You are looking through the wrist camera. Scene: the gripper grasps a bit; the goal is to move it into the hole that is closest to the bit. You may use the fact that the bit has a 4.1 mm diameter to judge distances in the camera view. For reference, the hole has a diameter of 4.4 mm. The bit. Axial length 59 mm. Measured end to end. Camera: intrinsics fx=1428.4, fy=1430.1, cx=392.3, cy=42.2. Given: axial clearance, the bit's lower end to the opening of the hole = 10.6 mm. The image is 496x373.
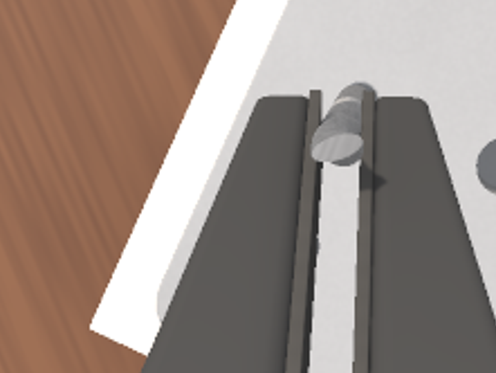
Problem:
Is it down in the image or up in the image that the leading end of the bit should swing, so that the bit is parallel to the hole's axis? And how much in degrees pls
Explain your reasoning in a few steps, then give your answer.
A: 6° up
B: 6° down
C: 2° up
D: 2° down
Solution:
Leading end at (354, 102)
50 mm back along its center line: (340, 137)
If it were straight, that would be at (310, 114)
The difference has a component of 22.9 px down in the image
At about 12.01 px/mm, that's 22.9 / 12.01 = 1.9 mm
Its back end leans asin(1.9 / 50) = 2° that way, so its leading end points up in the image
Final answer: D
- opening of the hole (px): (360, 100)
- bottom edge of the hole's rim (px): (360, 118)
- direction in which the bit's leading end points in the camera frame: [0.00, -0.02, 1.00]
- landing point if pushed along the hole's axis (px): (360, 100)
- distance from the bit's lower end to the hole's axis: 0.1 mm
